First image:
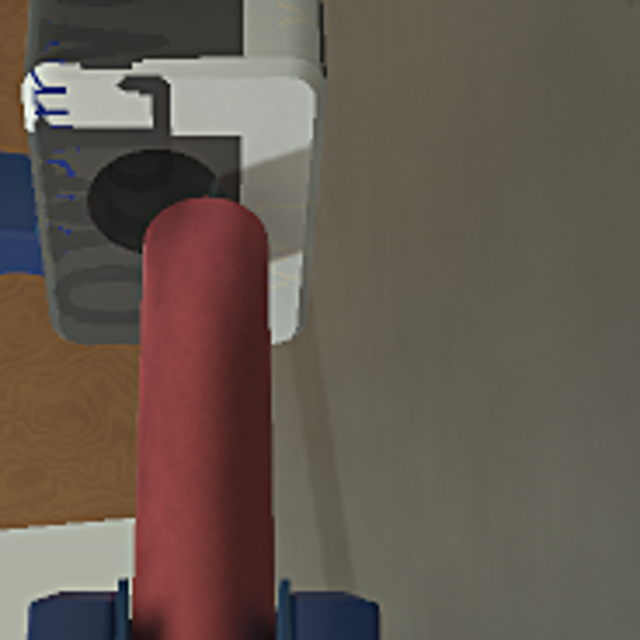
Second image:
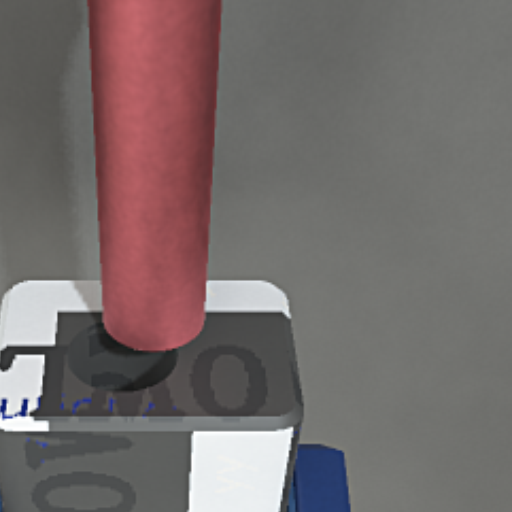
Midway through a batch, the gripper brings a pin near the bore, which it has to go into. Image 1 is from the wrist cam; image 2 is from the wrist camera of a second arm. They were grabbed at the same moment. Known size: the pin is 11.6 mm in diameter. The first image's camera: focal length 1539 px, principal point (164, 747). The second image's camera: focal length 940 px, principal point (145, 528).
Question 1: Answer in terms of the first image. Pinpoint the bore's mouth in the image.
(156, 204)

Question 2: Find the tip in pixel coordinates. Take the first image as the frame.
(206, 234)

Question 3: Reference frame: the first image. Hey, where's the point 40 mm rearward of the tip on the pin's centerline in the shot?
(203, 600)

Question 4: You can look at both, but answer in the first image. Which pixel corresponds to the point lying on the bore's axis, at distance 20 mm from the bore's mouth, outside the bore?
(153, 376)

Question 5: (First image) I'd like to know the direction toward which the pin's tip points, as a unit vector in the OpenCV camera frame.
[0.02, -0.89, 0.45]

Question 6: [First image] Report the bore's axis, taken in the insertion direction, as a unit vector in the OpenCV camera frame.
[0.01, -0.89, 0.45]

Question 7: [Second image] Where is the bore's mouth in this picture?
(122, 354)

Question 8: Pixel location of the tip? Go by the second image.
(153, 327)

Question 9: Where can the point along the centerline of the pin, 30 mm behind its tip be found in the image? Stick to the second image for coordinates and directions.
(154, 62)

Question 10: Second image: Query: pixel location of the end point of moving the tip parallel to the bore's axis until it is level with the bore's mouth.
(153, 328)

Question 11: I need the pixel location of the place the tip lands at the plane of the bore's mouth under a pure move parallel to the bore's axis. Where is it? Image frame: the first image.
(206, 233)

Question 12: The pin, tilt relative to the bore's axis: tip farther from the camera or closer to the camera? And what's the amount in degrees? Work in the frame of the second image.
0°

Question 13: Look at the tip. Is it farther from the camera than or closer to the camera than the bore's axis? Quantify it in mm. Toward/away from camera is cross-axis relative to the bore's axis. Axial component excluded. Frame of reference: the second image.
Farther, 4.5 mm

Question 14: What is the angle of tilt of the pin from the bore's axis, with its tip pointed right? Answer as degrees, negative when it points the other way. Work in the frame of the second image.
0

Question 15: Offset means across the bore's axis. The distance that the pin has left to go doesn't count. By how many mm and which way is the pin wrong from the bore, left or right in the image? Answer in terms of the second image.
3.6 mm right

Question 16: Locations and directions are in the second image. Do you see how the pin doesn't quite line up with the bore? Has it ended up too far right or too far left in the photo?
It's ended up too far right.

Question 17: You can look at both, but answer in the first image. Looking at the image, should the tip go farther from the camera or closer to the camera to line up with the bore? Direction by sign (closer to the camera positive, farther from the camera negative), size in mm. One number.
3.5
